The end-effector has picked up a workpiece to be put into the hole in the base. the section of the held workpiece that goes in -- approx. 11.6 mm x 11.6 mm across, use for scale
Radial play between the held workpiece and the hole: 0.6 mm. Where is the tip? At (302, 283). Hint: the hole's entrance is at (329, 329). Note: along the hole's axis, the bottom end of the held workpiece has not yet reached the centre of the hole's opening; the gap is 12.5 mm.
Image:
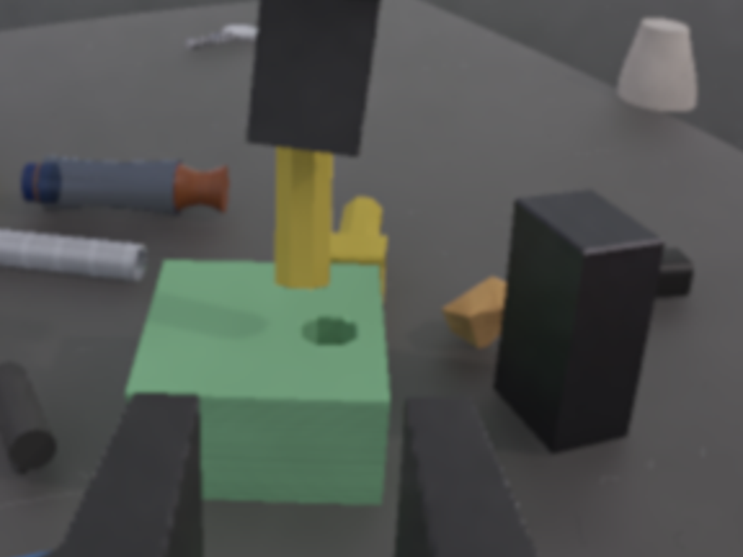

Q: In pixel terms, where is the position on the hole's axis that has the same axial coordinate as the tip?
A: (330, 279)
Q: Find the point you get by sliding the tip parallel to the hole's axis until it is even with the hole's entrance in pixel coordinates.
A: (301, 333)
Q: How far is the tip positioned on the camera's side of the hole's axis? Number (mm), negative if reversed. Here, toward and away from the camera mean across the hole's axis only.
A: +2.0
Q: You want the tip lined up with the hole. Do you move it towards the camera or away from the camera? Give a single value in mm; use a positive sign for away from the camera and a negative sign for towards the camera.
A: +2.0
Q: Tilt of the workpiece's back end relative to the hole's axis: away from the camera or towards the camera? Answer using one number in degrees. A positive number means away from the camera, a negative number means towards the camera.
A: +14
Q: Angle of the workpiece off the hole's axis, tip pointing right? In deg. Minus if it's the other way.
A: 0
